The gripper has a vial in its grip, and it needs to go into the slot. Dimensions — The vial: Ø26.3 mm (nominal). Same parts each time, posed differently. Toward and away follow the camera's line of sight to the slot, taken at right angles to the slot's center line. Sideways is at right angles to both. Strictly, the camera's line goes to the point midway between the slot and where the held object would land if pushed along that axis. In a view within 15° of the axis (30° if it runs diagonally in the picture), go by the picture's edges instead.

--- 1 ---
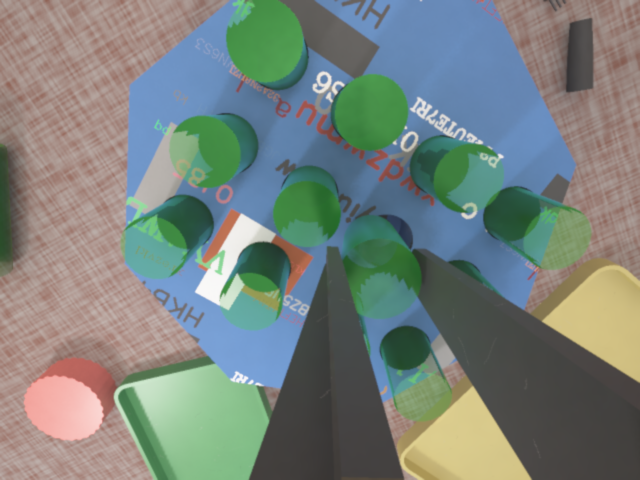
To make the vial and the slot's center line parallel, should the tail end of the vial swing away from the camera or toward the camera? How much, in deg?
away, 9°

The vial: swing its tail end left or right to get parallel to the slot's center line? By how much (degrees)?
right, 1°
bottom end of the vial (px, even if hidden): [370, 241]
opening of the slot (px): [385, 241]
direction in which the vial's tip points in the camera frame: [0.08, -0.16, 0.98]

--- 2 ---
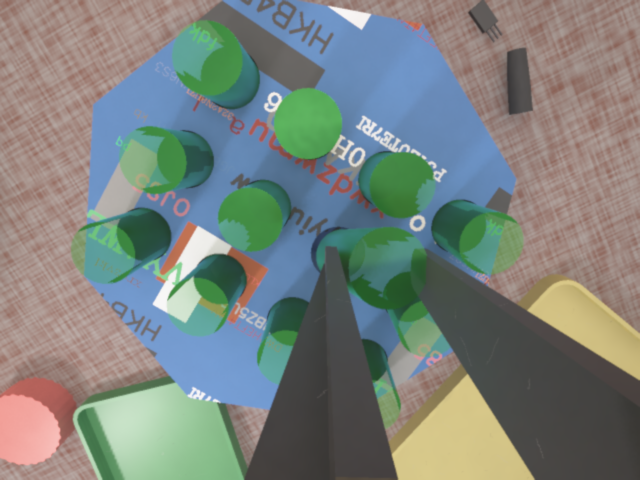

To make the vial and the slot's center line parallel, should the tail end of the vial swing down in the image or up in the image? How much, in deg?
down, 11°

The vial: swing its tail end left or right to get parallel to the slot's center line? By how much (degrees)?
left, 9°
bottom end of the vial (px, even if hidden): [342, 256]
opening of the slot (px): [337, 253]
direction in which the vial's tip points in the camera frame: [-0.15, -0.01, 0.99]

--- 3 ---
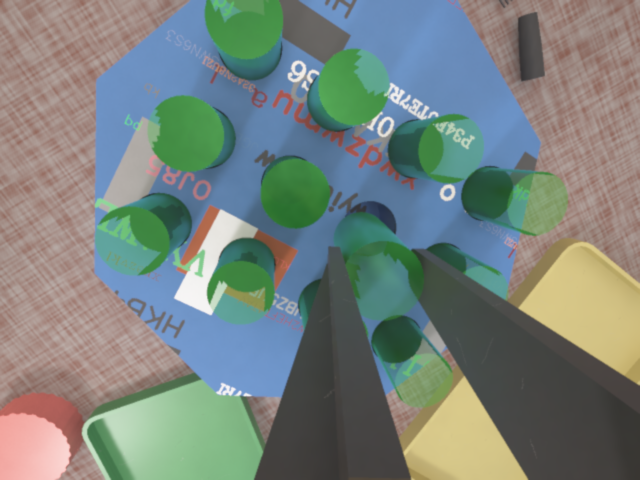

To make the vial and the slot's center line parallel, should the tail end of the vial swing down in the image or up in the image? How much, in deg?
down, 1°

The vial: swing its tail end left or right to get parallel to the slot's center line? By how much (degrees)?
right, 7°
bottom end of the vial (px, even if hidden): [360, 238]
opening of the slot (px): [369, 229]
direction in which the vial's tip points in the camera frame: [0.00, -0.19, 0.98]

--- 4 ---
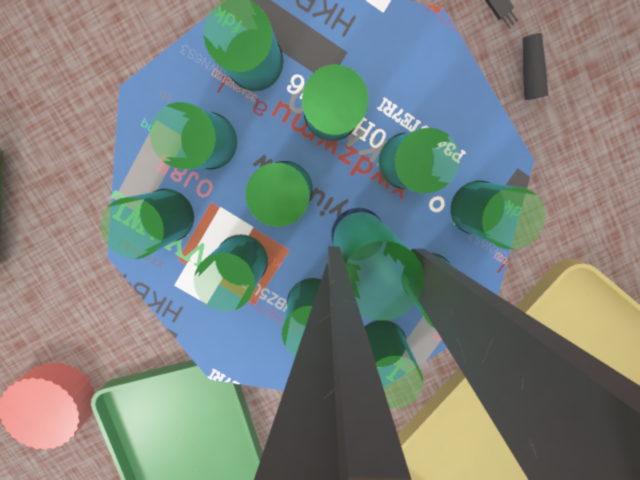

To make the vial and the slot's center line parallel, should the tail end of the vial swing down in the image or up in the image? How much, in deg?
0°

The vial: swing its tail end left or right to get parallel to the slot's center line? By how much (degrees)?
0°
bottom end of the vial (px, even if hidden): [360, 238]
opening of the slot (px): [358, 234]
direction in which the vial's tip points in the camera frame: [0.00, -0.19, 0.98]
